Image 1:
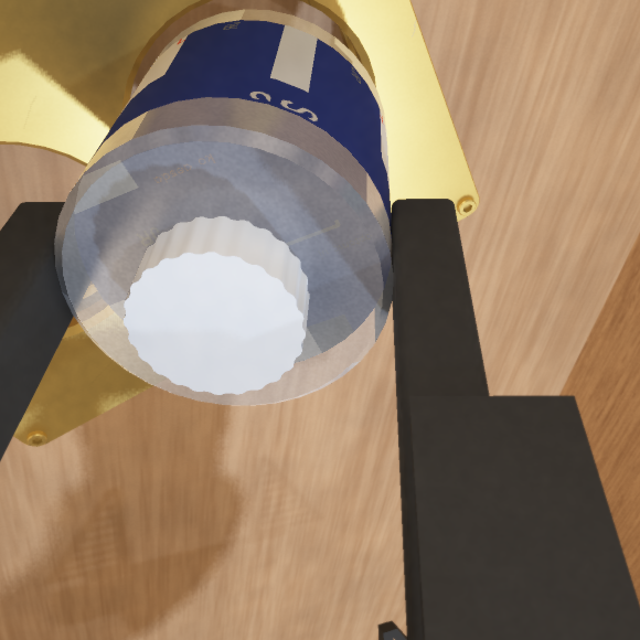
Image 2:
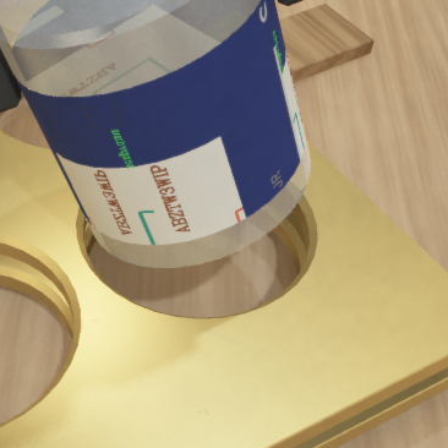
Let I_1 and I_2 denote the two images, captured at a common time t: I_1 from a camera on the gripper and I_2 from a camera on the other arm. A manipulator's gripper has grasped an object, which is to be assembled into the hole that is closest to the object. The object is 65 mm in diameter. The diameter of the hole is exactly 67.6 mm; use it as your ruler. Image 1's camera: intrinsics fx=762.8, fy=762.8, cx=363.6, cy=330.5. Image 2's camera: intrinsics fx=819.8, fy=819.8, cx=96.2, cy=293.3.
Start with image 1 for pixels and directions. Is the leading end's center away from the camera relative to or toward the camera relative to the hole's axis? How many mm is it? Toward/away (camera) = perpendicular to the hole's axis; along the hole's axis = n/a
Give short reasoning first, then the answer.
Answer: Image 1: leading end at [264, 134], hole at [255, 119]
Image 2: leading end at [197, 189], hole at [195, 223]
Let g be the gap along the axis, d the offset away from image 1's camera, and s the offset to the right in image 1
s ≈ 0.5 mm
In image 1 it looks 4.4 mm out along the axis: 0.51 g + 0.86 d = 4.4
In image 2 it looks 9.7 mm out along the axis: 0.7 g - 0.62 d + 0.36 s = 9.7
Solving: g = 11.9 mm, d = -1.9 mm
So: 1.9 mm toward

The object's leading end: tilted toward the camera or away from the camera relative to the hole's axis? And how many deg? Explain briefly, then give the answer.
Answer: Leading end at [264, 134]
50 mm back along its center line: [240, 231]
If it were straight, that would be at [315, 246]
The difference has a component of 36.4 px toward the camera
At about 3.6 px/mm, that's 36.4 / 3.6 = 10.1 mm
Its rear end leans asin(10.1 / 50) = 12° that way, so its leading end points away from the camera
So: 12° away

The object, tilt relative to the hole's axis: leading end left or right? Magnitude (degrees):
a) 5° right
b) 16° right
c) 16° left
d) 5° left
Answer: b
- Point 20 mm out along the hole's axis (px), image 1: [272, 156]
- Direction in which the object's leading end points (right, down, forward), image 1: [0.00, -0.62, 0.79]
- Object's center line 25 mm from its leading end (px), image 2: [172, 120]
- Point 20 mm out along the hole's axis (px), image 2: [200, 173]
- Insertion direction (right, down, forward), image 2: [0.03, 0.63, 0.78]
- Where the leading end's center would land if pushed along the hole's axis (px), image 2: [194, 218]
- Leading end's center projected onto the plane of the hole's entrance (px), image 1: [255, 113]

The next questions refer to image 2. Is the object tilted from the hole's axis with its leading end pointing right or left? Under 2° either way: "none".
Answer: Right
